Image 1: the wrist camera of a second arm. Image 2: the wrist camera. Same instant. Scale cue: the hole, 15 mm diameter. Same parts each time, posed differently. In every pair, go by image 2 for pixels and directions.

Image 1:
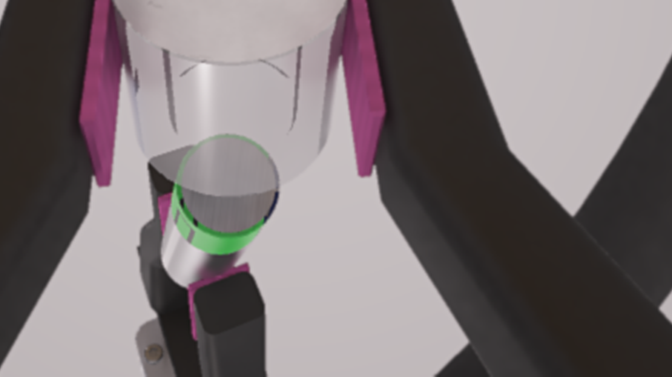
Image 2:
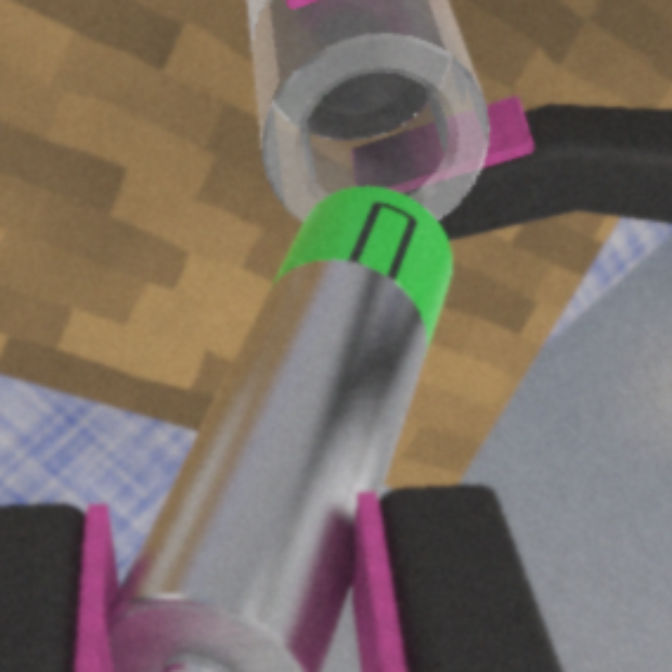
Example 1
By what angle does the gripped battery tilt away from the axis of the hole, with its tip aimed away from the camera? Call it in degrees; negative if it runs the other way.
5
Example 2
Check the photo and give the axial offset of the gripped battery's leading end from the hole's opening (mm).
19.5

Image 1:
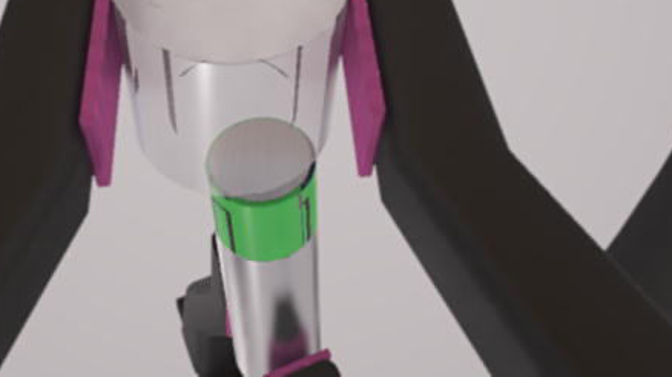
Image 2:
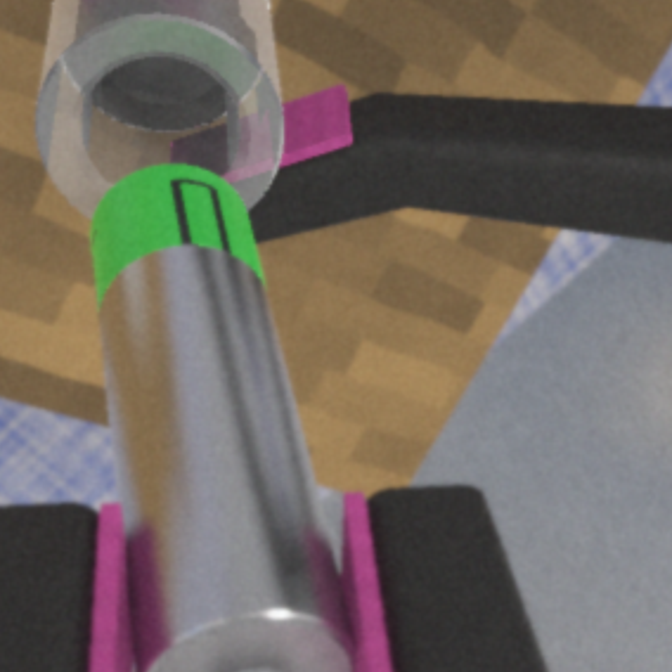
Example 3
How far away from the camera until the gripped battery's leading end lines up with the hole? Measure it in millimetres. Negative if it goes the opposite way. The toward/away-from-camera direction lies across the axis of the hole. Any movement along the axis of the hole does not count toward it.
-3.3
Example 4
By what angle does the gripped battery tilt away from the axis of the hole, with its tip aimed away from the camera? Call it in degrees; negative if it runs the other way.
-2
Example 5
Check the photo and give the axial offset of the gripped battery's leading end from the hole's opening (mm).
10.9

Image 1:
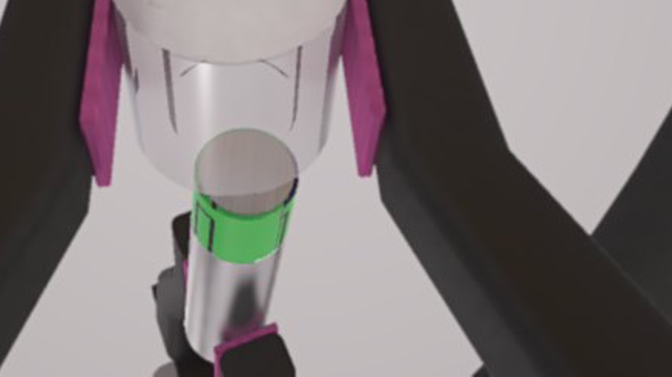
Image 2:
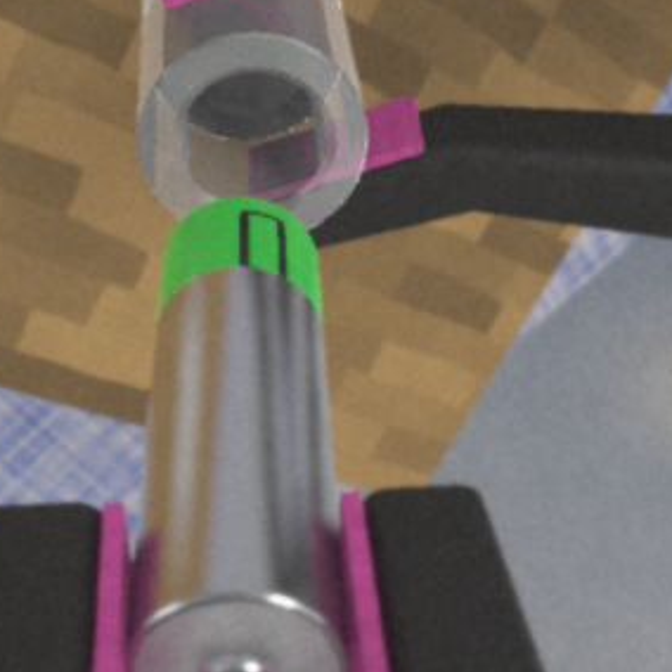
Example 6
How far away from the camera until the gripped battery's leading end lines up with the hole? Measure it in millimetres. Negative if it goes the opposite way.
-2.5
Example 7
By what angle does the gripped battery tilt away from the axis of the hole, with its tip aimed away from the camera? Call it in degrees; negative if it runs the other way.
4
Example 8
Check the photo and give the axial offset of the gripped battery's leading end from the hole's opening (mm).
17.2

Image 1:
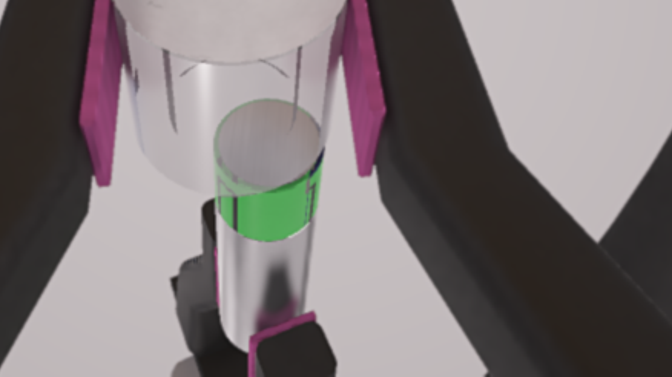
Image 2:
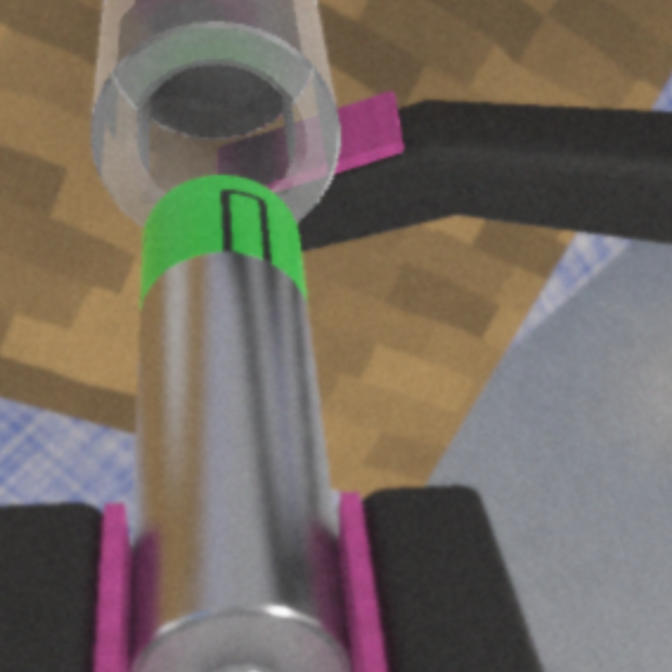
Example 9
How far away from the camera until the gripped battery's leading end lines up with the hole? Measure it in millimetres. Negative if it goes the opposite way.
-4.8
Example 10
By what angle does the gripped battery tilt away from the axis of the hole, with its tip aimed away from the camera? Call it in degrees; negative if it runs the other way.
0
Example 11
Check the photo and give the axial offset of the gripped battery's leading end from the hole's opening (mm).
9.0
